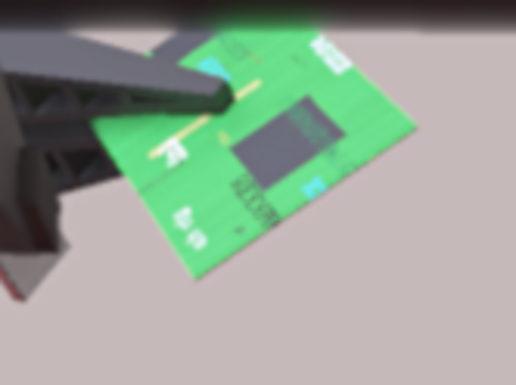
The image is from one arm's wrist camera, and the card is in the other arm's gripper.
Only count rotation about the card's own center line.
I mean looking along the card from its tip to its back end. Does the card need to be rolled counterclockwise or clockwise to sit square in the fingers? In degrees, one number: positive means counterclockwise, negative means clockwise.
-4
